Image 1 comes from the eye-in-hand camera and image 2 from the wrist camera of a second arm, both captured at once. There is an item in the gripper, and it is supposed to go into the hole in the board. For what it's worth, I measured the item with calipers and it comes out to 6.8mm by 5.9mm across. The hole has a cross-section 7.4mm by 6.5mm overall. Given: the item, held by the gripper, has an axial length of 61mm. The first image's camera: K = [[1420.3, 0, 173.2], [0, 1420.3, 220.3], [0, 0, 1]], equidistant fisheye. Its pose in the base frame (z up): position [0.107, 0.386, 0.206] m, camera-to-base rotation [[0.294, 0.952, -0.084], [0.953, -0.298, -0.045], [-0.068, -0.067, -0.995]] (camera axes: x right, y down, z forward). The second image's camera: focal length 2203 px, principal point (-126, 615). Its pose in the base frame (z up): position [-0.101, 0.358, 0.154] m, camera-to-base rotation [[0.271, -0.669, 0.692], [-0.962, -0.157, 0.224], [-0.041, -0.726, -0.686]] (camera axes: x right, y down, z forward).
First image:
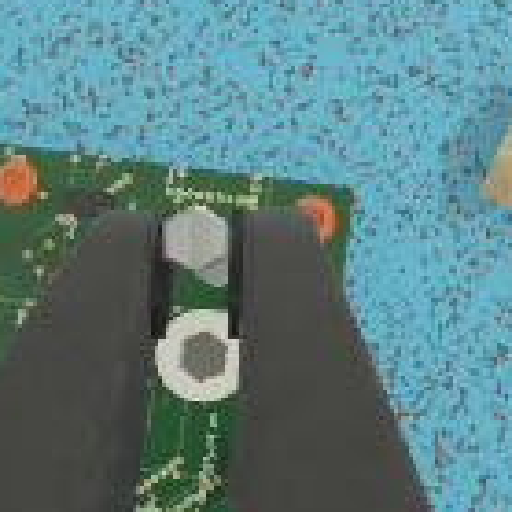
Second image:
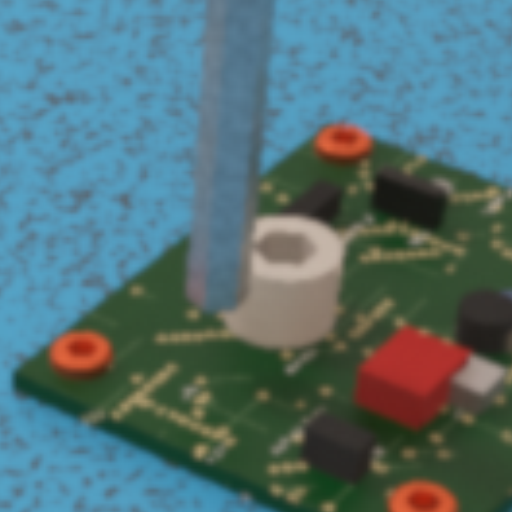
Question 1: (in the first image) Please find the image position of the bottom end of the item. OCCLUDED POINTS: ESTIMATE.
(218, 263)

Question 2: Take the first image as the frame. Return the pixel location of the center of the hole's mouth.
(202, 356)

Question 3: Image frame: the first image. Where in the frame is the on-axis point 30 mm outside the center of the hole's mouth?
(190, 363)

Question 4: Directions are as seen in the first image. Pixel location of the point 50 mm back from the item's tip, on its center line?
(200, 245)

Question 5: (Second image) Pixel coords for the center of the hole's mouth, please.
(285, 247)

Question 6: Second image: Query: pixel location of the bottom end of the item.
(217, 298)

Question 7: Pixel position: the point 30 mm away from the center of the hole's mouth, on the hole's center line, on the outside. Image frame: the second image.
(311, 1)

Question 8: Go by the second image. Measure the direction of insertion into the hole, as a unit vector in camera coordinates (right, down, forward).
[0.04, 0.73, 0.69]

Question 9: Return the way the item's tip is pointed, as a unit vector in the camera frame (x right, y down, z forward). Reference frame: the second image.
[0.04, 0.73, 0.69]

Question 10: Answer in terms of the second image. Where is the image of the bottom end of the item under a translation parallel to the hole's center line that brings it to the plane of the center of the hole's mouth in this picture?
(217, 299)

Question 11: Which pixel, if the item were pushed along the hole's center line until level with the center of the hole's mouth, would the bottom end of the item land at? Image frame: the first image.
(218, 263)

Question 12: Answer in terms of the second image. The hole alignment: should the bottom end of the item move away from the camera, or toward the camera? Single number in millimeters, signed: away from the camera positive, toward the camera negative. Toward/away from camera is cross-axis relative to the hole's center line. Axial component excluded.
10.8

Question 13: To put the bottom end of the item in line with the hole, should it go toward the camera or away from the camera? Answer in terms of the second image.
Away

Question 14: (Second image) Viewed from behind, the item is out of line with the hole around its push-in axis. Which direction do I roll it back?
Clockwise

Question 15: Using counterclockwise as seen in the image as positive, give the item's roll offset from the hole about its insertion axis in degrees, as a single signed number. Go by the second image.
8

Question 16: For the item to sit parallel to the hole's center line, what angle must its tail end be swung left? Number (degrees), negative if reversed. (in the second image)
0

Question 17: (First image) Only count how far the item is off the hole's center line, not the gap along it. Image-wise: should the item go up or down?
Down

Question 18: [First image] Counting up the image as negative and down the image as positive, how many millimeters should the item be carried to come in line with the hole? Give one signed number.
+12.6 mm
